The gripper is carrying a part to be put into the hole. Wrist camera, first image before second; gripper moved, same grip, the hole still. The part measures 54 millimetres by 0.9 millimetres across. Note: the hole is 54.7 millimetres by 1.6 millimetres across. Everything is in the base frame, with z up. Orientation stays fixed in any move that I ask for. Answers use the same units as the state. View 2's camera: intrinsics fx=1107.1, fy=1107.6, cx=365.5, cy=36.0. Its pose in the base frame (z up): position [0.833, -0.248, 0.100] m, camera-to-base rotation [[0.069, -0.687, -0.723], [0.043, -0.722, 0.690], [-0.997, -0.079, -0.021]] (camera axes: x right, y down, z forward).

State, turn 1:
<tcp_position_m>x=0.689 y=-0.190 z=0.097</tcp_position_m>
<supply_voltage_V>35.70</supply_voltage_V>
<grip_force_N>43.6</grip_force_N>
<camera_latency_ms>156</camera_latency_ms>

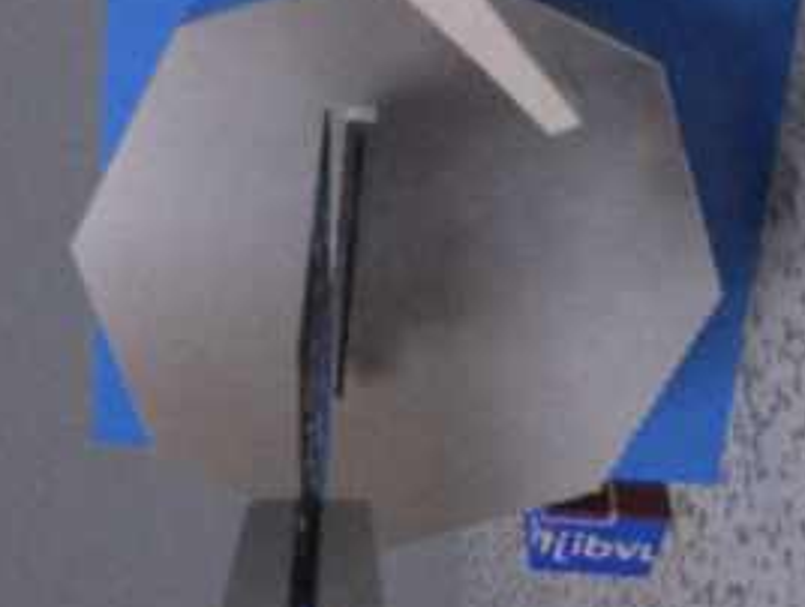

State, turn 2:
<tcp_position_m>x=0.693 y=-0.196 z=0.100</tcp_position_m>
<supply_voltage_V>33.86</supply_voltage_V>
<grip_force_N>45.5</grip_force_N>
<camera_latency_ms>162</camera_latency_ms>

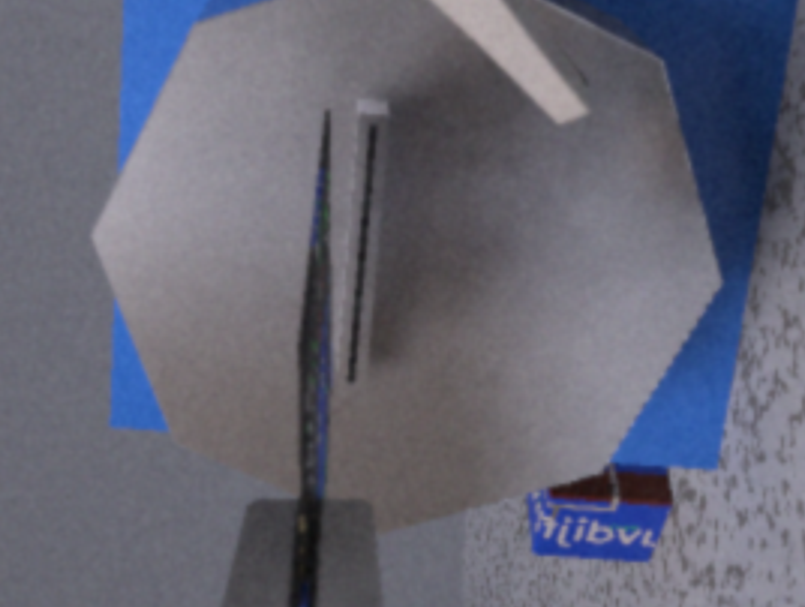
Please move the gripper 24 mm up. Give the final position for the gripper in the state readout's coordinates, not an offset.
x=0.693 y=-0.196 z=0.124
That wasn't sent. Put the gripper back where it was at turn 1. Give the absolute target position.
x=0.689 y=-0.190 z=0.097
